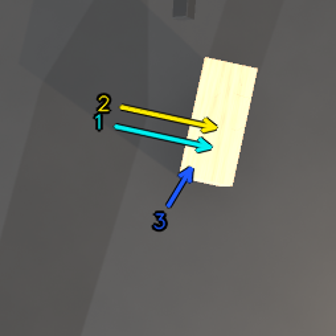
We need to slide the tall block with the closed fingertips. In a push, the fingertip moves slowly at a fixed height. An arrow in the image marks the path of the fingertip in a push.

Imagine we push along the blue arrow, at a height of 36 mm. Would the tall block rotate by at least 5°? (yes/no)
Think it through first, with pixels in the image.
The push goes from [168, 205] to [190, 169].
In the image, it goes mostly up.
The center of mass is at [213, 129].
The push's line passes through the center of mass.
Pushing up, through the center of mass, slides it with almost no turn.
Answer: no
